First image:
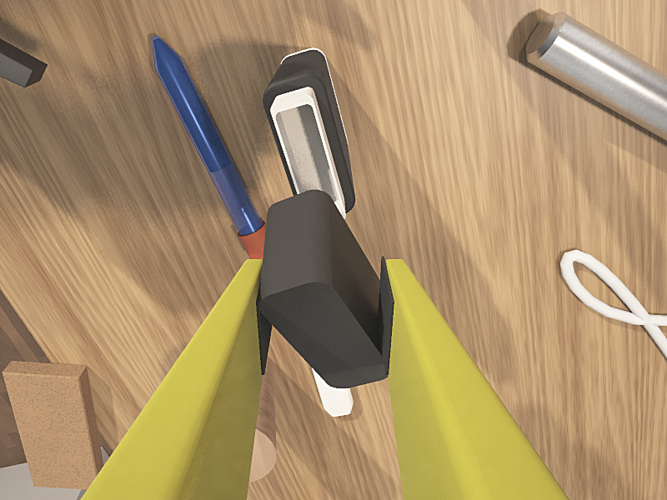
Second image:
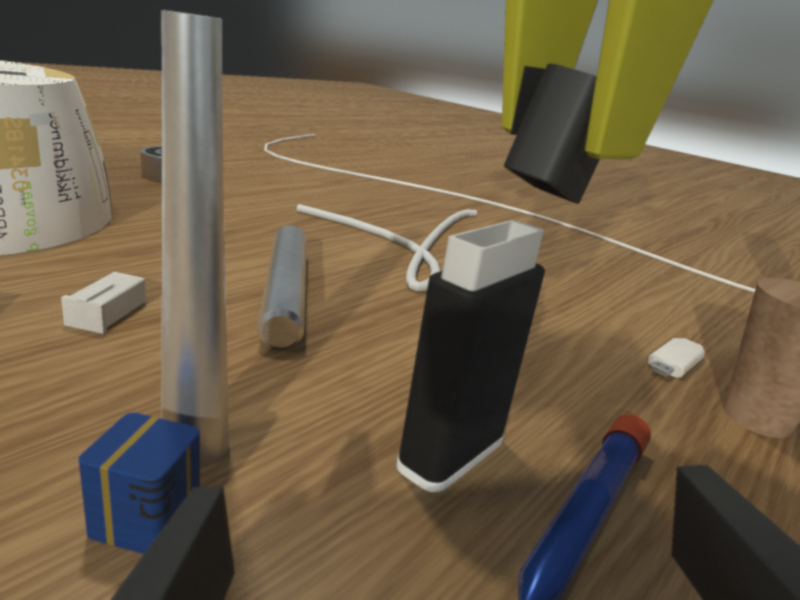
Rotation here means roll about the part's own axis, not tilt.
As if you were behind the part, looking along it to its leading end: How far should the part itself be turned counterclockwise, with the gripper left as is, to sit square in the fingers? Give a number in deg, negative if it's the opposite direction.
-25
